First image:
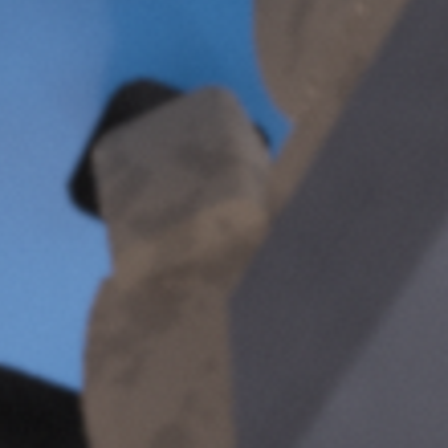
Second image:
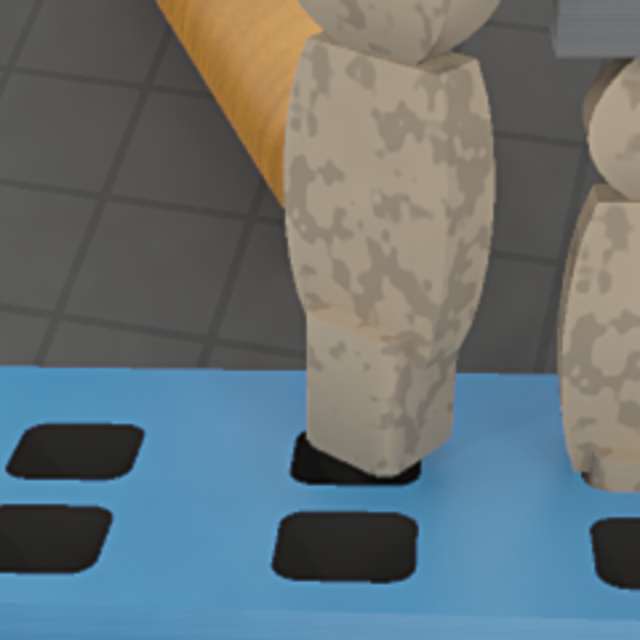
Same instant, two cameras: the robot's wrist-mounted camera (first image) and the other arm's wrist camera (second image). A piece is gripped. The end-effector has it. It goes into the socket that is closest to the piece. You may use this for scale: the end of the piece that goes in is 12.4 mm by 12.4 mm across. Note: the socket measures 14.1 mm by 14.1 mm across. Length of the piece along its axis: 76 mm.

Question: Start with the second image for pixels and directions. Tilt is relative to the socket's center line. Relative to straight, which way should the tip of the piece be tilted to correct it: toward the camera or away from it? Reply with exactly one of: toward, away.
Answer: toward
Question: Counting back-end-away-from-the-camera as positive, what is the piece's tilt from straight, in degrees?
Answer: -6 degrees
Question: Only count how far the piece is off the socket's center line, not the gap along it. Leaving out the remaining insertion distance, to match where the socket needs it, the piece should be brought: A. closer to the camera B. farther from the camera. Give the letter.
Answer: B
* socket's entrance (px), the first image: (168, 169)
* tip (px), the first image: (188, 165)
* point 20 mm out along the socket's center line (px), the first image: (171, 319)
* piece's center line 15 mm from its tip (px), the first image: (212, 280)
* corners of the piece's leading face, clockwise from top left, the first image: (88, 143), (221, 76), (285, 187), (158, 248)
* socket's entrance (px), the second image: (356, 456)
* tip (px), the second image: (379, 438)
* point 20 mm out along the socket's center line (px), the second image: (356, 280)
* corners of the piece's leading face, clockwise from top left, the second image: (302, 441), (372, 399), (456, 435), (386, 481)
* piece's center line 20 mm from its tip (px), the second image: (384, 267)
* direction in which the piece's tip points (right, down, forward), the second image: [0.01, 0.77, 0.63]
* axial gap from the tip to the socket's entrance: 2 mm
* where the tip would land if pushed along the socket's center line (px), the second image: (379, 459)
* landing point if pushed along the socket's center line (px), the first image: (188, 148)
